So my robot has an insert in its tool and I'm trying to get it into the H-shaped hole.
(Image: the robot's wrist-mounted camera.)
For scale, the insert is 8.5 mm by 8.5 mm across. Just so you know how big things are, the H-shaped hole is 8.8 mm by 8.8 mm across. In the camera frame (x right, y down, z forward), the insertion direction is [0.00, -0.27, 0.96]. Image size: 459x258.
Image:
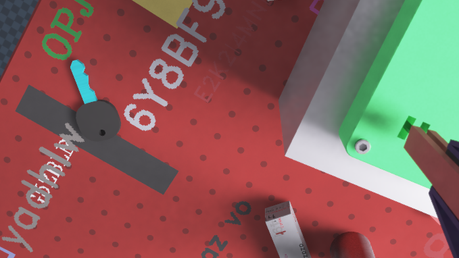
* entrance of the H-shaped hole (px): (413, 130)
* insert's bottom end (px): (419, 139)
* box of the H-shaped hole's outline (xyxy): [396, 116, 430, 145]
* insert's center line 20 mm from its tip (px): (441, 164)
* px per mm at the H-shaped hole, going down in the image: 2.7
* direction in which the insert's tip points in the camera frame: [0.01, -0.29, 0.96]
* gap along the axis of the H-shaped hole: 6 mm
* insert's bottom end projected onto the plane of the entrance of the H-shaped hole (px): (413, 133)

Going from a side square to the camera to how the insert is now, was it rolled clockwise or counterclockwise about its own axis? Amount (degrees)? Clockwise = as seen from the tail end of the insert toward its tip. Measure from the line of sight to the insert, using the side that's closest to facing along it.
32° counterclockwise

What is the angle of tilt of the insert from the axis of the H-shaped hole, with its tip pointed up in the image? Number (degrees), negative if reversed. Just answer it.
1

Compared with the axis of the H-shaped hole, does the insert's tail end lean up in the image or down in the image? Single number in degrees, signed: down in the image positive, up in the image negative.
1

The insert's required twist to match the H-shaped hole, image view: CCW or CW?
CW

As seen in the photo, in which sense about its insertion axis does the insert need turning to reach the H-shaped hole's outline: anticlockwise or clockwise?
clockwise

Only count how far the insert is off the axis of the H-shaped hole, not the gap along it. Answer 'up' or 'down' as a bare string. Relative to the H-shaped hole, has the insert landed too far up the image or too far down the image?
down

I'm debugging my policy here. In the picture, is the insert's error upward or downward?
Downward
